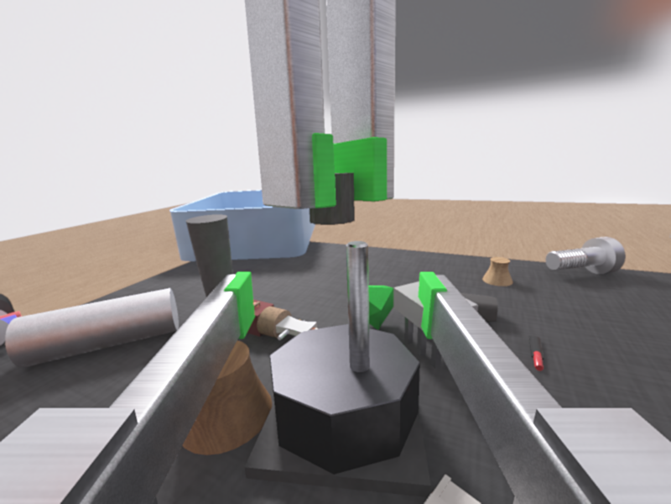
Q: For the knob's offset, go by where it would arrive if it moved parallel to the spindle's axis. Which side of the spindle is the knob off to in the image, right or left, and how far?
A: Left, 8.8 mm
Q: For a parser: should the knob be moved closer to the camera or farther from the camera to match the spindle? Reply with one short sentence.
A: It should be moved closer to the camera.
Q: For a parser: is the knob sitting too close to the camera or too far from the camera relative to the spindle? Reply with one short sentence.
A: It is too far from the camera.
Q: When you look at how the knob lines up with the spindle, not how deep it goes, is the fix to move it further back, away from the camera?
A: No
